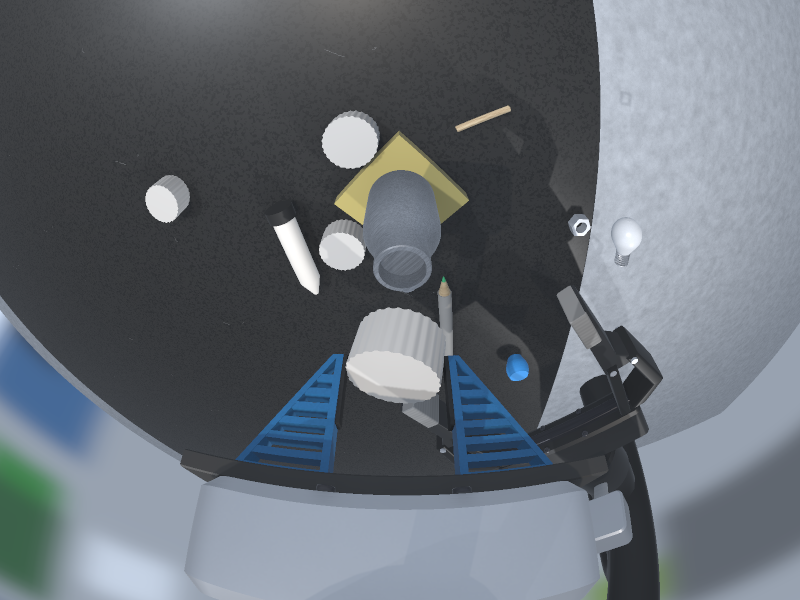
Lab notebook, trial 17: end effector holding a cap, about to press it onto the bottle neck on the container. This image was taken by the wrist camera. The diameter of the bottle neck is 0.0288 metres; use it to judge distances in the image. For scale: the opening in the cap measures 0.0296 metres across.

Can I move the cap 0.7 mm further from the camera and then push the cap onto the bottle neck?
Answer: No. Tilt the cap's back end 10 degrees to the right, pivoting on its leading end. Then make that move, and push it straight on.
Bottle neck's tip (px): [402, 270]
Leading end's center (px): [401, 338]
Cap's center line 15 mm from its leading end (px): [394, 370]
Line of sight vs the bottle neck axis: 39 degrees
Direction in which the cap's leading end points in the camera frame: [0.20, -0.69, 0.70]
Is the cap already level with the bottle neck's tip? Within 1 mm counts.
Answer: No
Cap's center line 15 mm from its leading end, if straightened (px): [401, 371]
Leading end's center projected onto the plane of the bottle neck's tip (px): [401, 269]
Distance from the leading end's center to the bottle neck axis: 0.8 mm
